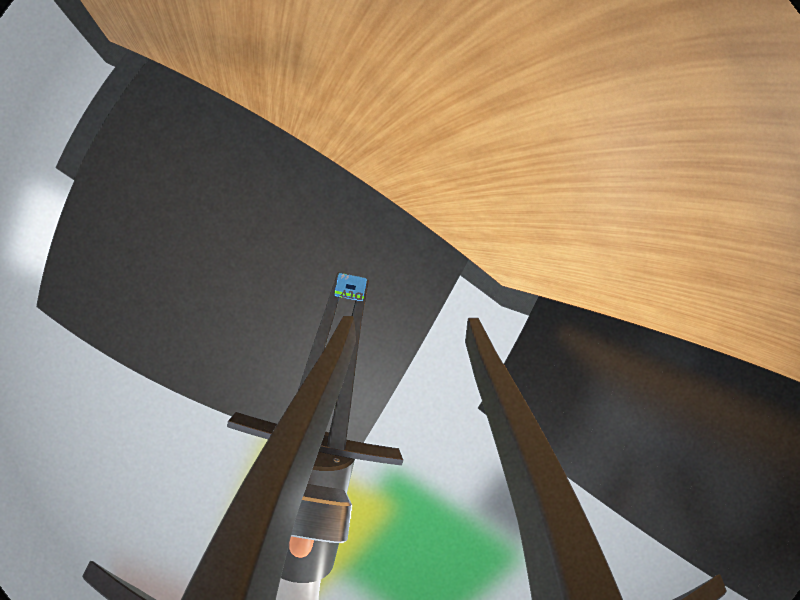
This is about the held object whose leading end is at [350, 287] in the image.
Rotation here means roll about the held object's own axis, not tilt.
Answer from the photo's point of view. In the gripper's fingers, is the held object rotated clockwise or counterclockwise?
Counterclockwise

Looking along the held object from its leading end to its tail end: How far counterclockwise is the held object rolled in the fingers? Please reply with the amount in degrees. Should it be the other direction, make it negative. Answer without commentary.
+3.3
